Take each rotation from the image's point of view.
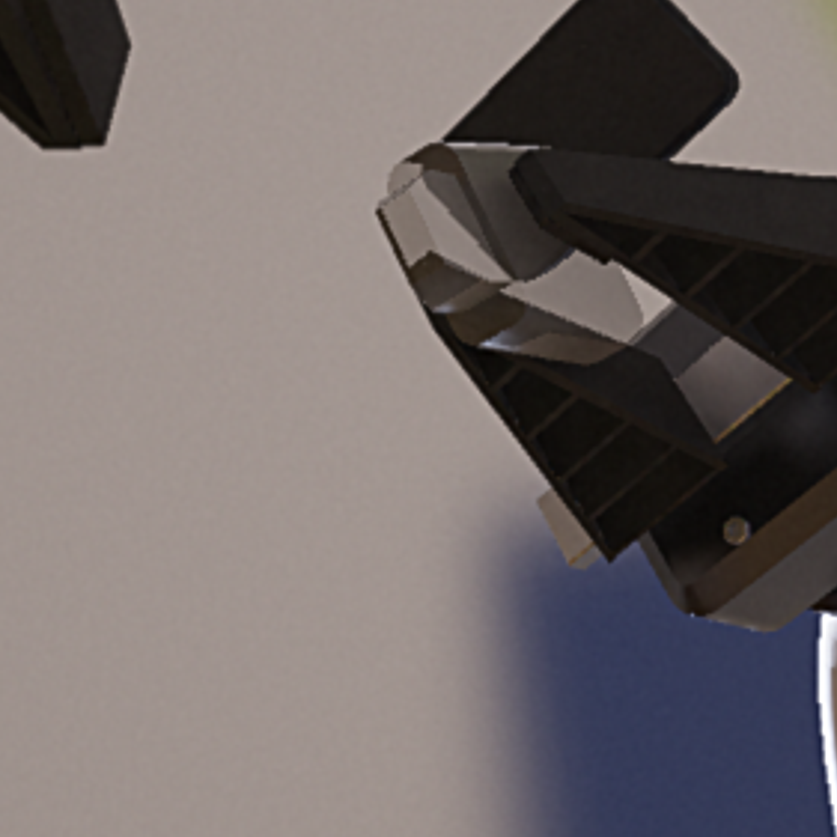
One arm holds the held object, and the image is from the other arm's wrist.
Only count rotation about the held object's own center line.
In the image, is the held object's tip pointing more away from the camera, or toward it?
toward
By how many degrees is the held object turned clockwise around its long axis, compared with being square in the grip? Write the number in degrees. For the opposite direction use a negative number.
+13
